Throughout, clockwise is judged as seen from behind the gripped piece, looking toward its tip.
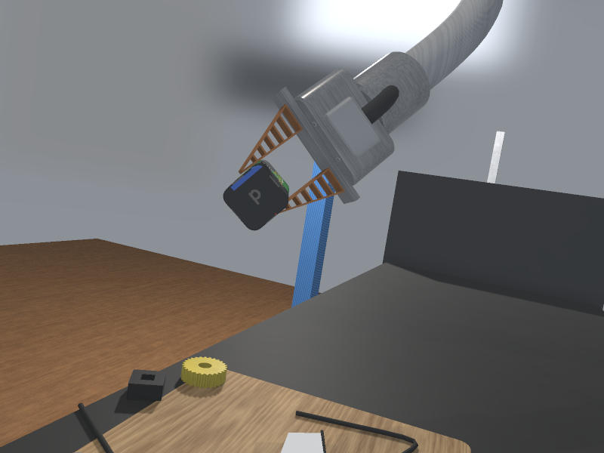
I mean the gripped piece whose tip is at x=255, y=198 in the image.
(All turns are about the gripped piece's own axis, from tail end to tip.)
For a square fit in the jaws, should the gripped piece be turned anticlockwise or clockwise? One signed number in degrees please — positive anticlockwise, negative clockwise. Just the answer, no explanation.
5.0
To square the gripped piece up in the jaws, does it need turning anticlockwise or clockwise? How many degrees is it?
5.0° anticlockwise
